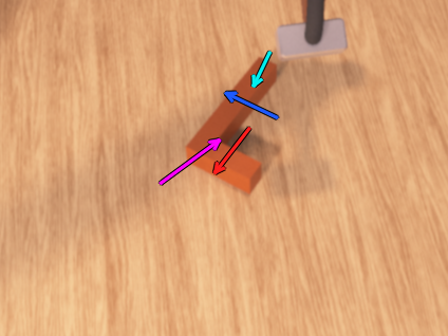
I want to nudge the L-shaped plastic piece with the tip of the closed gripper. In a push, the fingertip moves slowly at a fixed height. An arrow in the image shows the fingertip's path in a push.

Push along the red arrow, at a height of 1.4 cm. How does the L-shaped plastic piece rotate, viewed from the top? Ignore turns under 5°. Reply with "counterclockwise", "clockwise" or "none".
clockwise
